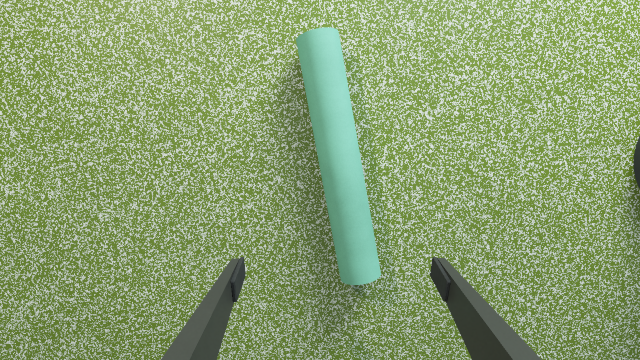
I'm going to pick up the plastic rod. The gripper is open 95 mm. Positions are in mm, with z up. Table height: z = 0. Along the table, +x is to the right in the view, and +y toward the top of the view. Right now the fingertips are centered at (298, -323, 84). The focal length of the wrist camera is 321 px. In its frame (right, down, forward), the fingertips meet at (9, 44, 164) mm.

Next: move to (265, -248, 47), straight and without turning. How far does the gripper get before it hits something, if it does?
All the way

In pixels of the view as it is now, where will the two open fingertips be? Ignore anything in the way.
(201, 123) and (358, 123)

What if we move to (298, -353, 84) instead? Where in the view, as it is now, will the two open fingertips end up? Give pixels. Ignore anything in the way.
(246, 322) and (429, 321)

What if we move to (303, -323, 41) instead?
(268, 242) and (415, 242)

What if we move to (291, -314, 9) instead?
(259, 218) and (387, 217)

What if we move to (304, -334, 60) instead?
(264, 269) and (426, 269)
